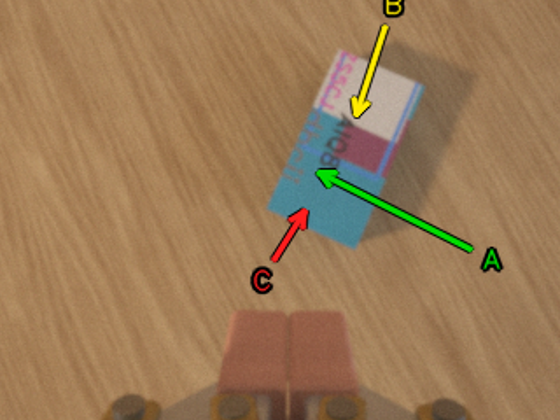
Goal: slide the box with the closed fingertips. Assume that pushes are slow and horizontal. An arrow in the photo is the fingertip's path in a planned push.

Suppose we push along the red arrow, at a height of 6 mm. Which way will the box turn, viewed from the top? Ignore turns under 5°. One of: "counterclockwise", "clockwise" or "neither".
neither
